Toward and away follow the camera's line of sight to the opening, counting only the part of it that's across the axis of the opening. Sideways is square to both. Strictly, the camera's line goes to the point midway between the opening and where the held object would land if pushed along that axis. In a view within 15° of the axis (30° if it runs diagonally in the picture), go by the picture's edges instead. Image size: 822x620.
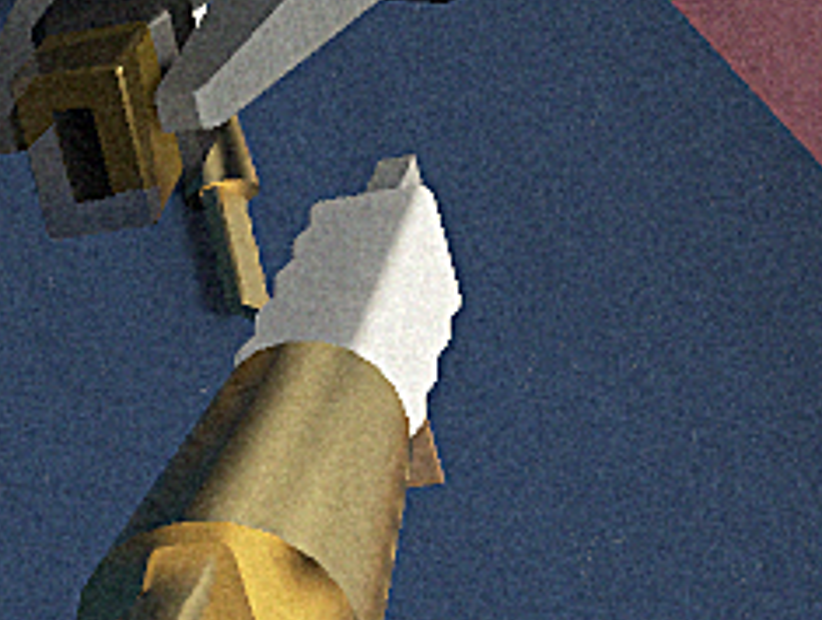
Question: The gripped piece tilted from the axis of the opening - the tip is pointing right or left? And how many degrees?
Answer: 4° right
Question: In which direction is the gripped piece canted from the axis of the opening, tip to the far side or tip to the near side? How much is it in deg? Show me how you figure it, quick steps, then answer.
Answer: Tip at x=408, y=199
50 mm back along its center line: x=271, y=537
If it were straight, that would be at x=344, y=522
The difference has a component of 42.4 px to the far side
At about 15.24 px/mm, that's 42.4 / 15.24 = 2.8 mm
Its back end leans asin(2.8 / 50) = 3° that way, so its tip points to the near side
Answer: 3° to the near side
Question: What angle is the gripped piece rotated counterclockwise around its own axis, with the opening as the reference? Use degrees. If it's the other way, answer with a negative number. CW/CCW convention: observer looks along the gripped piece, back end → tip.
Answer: 3
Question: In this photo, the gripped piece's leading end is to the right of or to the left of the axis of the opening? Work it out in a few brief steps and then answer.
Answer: Tip at x=408, y=199, opening at x=82, y=154
Gap along the axis ≈ 4.8 mm
Pushed straight in, it lands at x=413, y=178
Its miss has a component of 314.3 px right
Scale that way ≈ 12.21 px/mm
Offset = 314.3 / 12.21 = 25.7 mm
Answer: right
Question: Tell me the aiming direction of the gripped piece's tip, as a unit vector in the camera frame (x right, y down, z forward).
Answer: [0.14, -0.36, 0.92]
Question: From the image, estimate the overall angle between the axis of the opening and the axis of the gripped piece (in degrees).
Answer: 5
